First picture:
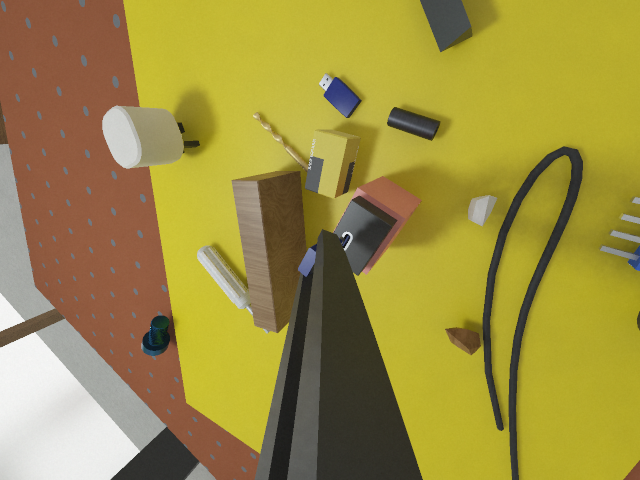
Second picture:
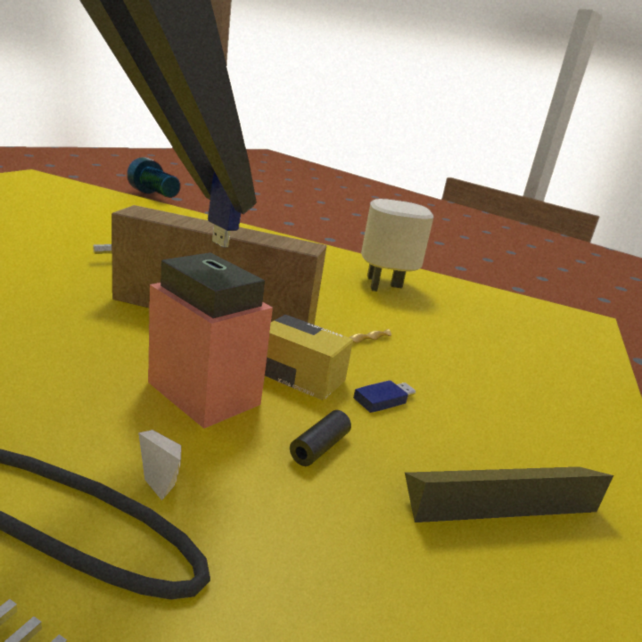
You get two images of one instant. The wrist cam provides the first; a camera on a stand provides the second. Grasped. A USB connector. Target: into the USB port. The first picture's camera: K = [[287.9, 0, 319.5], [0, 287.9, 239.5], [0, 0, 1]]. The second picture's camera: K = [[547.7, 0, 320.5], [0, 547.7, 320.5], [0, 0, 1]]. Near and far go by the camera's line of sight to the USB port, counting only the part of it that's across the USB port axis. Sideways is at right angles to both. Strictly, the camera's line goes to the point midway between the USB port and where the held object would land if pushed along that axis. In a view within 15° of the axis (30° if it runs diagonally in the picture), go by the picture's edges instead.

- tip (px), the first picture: [339, 243]
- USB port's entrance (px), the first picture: [344, 241]
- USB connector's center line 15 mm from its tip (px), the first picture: [323, 253]
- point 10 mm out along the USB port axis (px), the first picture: [336, 248]
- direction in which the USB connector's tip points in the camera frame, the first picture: [0.51, -0.26, 0.82]
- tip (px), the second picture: [220, 244]
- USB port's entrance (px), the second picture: [214, 264]
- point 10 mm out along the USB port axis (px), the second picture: [216, 239]
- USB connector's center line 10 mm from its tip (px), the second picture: [223, 217]
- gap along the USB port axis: 9 mm
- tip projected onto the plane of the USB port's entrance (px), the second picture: [218, 266]
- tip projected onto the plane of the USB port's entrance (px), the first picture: [347, 237]
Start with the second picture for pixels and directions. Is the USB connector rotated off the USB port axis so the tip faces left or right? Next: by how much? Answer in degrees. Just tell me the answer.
4° left
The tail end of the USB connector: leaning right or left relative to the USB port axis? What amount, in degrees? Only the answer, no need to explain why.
4° right
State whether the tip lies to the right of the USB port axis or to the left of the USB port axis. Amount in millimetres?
1 mm right
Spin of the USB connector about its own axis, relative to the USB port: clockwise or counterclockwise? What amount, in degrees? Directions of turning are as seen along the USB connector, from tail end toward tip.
1° clockwise
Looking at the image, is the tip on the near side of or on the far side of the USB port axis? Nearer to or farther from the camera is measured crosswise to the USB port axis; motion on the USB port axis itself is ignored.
near side
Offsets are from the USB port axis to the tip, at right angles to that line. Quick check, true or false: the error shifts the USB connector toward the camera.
True
